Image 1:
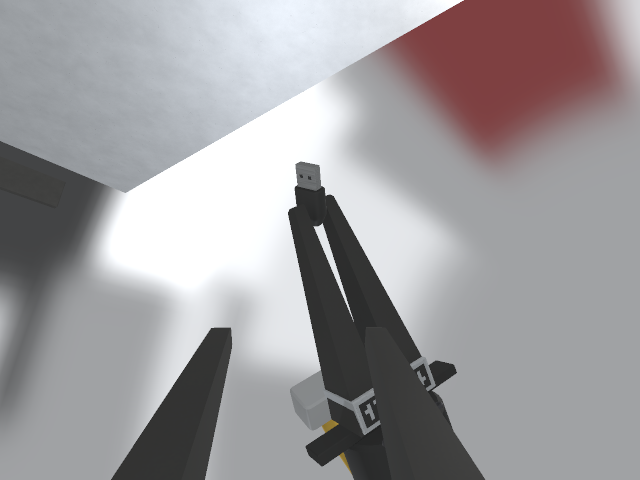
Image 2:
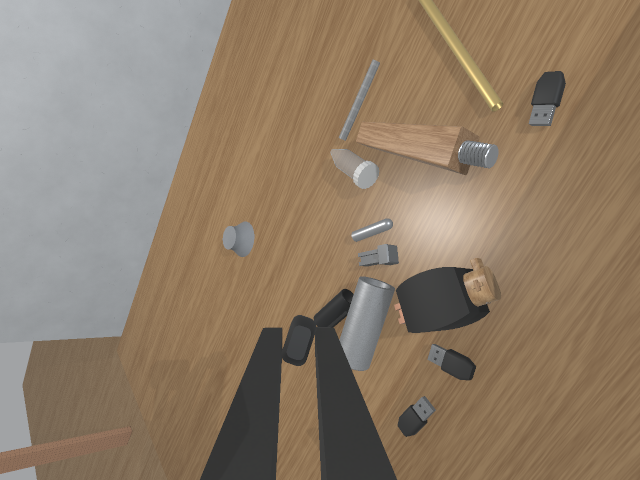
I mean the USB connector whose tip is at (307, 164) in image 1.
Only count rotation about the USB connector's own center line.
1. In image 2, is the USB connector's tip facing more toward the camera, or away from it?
Away

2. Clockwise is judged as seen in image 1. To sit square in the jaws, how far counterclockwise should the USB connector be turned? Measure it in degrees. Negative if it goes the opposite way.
-18

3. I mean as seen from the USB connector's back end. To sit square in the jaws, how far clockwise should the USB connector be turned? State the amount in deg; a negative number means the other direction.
-18
